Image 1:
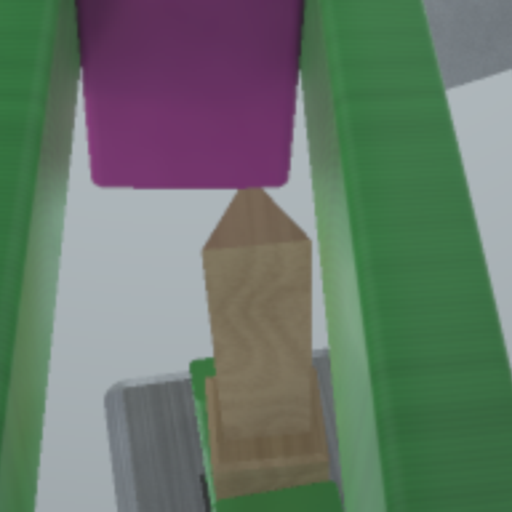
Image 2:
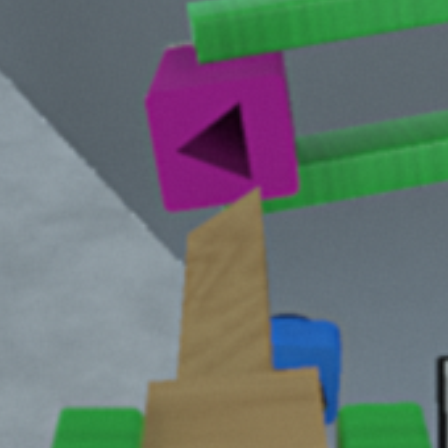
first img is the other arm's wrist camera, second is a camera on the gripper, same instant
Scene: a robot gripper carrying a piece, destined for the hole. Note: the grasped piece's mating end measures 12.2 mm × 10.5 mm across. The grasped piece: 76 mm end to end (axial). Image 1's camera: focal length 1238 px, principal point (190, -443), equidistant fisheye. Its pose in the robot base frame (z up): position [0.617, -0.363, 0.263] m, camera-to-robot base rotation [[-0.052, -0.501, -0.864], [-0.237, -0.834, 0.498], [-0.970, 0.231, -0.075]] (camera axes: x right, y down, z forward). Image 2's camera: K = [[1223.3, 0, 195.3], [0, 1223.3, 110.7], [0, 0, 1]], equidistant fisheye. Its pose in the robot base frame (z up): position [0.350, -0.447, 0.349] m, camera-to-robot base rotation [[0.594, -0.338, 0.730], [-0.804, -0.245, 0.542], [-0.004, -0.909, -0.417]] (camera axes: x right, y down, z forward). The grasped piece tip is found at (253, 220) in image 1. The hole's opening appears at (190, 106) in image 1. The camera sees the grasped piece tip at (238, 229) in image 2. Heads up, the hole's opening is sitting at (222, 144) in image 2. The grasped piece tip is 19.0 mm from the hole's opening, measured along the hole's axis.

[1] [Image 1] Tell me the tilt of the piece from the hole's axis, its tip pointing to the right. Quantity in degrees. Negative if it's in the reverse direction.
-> -4

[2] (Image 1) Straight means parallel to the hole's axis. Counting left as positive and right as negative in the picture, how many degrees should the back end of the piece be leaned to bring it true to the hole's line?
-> 4°

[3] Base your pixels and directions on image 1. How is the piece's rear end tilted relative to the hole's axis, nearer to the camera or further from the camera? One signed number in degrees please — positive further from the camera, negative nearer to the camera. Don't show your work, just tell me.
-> -1

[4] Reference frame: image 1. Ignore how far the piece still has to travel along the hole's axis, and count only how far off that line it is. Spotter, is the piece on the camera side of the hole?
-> Yes

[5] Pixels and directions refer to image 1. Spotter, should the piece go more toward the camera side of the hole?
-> No

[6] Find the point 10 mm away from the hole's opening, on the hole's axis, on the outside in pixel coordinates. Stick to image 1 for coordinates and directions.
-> (190, 163)

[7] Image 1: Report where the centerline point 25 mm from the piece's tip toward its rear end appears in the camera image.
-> (260, 327)

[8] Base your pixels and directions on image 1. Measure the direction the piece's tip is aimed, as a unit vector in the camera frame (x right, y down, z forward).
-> [-0.07, -0.91, -0.41]

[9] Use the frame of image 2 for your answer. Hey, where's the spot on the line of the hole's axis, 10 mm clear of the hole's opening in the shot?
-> (220, 163)

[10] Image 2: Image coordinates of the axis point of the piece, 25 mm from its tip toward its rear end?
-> (239, 312)

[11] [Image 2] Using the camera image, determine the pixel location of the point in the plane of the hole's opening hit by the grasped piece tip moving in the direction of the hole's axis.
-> (241, 186)

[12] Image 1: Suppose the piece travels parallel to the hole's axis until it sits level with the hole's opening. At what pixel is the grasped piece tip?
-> (260, 119)
